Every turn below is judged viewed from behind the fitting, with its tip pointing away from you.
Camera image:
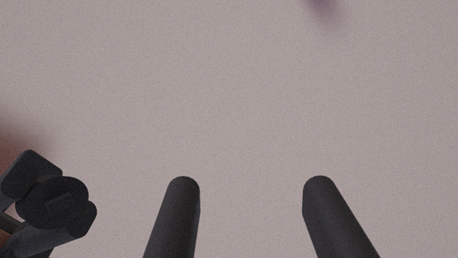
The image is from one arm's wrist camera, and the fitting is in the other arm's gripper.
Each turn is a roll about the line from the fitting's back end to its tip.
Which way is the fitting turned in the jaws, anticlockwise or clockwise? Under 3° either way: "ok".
Anticlockwise
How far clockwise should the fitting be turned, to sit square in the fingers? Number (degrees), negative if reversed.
+32
